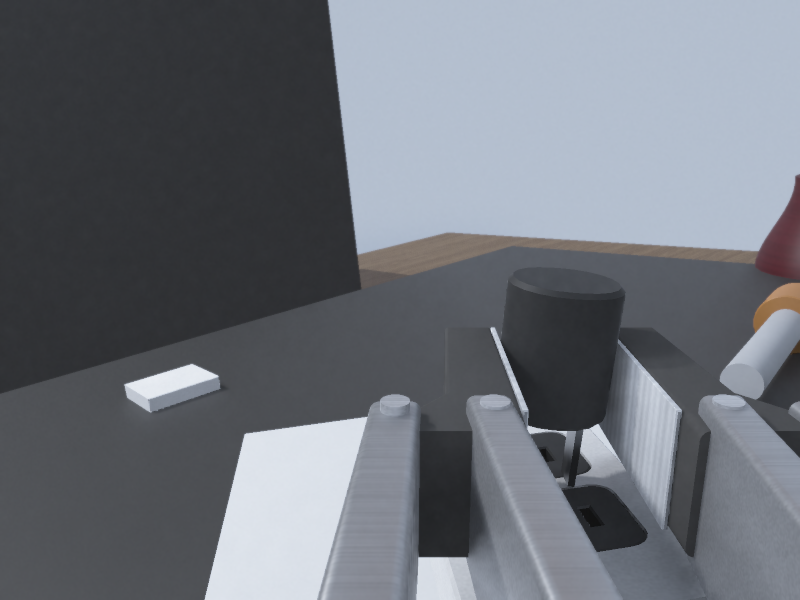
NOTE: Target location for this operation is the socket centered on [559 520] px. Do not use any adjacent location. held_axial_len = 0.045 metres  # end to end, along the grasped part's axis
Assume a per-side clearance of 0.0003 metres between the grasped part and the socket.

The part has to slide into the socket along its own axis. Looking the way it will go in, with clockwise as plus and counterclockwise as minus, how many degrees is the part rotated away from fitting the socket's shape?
+7°

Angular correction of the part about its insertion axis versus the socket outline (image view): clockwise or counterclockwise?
counterclockwise

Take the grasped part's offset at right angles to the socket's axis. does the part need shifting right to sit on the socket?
yes

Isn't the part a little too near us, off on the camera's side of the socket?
No

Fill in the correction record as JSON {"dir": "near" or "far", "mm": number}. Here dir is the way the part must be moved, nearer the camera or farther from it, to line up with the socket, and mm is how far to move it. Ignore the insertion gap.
{"dir": "near", "mm": 14.1}

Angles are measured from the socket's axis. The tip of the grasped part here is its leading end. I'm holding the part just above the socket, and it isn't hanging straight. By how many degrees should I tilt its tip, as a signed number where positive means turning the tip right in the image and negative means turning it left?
10°

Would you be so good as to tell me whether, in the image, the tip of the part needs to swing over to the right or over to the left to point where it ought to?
It needs to swing 10° over to the right.
